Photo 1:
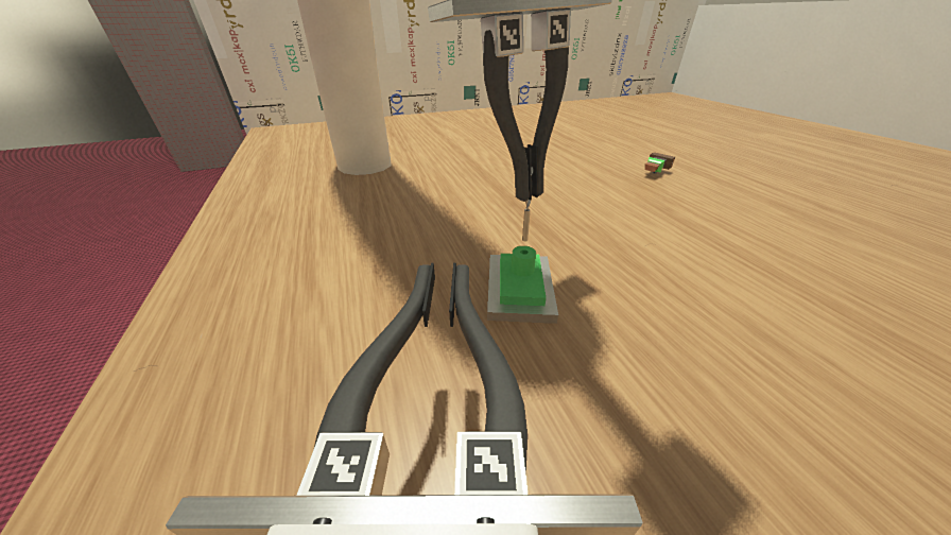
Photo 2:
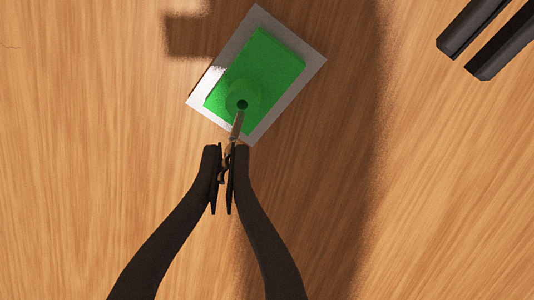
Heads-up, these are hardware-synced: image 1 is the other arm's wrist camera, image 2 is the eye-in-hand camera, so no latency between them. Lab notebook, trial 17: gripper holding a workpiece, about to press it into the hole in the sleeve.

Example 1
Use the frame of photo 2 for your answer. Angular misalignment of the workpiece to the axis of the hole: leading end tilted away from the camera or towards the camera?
Towards

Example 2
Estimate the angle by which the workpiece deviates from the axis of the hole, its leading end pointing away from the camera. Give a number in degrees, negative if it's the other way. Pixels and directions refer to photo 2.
-6

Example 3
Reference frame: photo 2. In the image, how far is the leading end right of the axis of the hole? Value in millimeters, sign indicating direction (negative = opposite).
0.3

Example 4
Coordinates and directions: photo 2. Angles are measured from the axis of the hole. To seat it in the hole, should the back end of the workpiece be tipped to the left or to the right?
right

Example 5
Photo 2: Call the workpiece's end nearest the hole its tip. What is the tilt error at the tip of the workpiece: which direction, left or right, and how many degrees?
Right, 2°

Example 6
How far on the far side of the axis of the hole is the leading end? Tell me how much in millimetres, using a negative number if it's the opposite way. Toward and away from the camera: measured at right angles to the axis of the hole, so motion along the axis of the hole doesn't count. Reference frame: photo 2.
0.1
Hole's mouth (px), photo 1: (524, 252)
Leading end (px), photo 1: (524, 240)
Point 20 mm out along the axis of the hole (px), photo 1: (526, 228)
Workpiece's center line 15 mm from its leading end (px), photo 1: (526, 220)
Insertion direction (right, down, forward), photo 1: [0.00, 0.80, 0.60]
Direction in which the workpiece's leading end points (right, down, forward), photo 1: [0.01, 0.86, 0.51]
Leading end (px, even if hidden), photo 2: (240, 113)
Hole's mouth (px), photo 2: (242, 104)
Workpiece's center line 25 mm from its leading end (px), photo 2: (232, 142)
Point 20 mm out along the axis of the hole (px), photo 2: (238, 122)
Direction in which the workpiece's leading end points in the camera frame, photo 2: [0.11, -0.58, 0.81]
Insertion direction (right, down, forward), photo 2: [0.05, -0.50, 0.86]
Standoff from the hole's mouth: 10.0 mm
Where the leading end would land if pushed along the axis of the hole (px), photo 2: (242, 105)
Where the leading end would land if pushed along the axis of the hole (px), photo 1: (523, 252)
